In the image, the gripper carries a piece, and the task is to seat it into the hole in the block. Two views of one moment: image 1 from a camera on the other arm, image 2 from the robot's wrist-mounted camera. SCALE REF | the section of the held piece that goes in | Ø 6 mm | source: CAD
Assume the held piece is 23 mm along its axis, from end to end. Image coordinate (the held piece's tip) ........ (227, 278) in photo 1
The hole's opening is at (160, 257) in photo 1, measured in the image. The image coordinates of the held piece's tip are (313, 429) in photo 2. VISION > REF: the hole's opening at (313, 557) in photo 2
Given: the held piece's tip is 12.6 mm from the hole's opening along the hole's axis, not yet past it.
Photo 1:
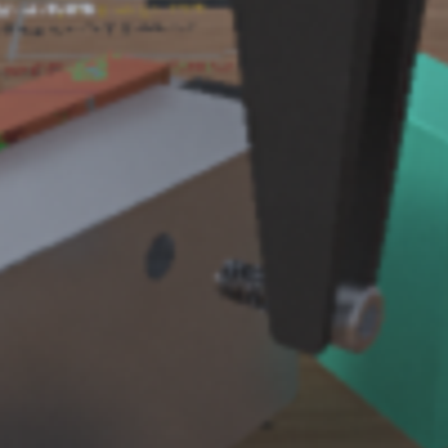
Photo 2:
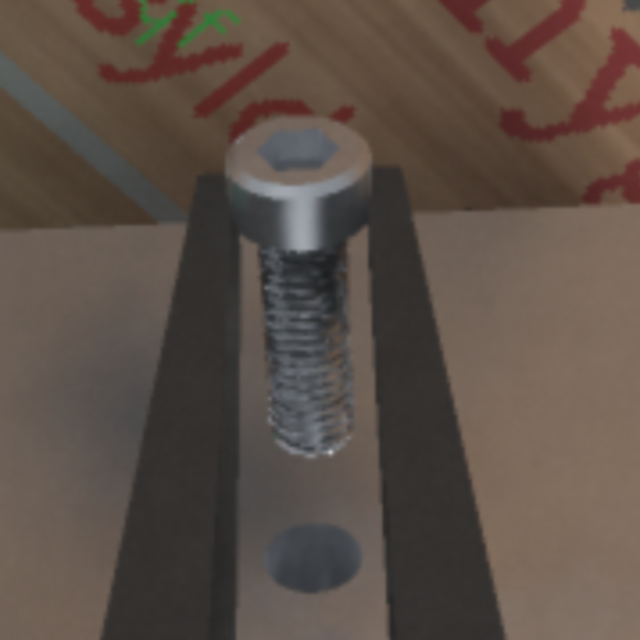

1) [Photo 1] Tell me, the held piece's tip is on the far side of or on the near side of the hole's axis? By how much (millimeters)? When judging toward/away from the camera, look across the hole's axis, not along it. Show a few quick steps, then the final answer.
Photo 1: tip at (227, 278), hole at (160, 257)
Photo 2: tip at (313, 429), hole at (313, 557)
Let g be the gap along the axis, d the offset away from photo 1's camera, and s the offset downward in photo 1
s ≈ 0.0 mm
In photo 1 it looks 10.1 mm out along the axis: 0.83 g + 0.56 d = 10.1
In photo 2 it looks 0.5 mm across the axis (right is positive): -0.84 d + 0.54 s = 0.5
Solving: g = 12.6 mm, d = -0.6 mm
=> Near side, 0.6 mm
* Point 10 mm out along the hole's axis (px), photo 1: (215, 274)
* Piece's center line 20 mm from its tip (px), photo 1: (348, 315)
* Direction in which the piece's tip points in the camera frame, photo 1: [-0.81, -0.19, 0.56]
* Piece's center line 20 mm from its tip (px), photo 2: (300, 192)
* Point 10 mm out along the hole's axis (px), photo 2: (307, 454)
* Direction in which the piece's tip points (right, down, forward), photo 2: [0.02, 0.82, 0.57]
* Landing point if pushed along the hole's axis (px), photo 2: (320, 560)
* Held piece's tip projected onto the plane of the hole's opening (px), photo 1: (158, 256)

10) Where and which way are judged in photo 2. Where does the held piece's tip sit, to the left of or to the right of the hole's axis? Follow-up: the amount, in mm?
Right, 0.5 mm
